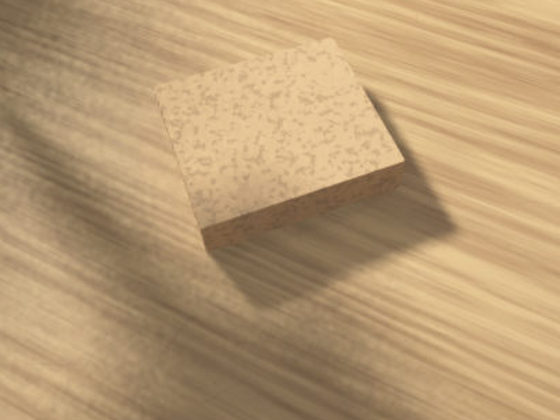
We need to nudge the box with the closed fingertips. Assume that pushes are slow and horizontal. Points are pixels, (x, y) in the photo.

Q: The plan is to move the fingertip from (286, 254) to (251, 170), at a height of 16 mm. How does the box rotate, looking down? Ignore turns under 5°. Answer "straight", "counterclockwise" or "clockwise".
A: clockwise

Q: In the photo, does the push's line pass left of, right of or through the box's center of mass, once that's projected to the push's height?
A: Left of it

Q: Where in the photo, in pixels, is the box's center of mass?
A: (274, 136)

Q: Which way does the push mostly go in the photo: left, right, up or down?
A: up
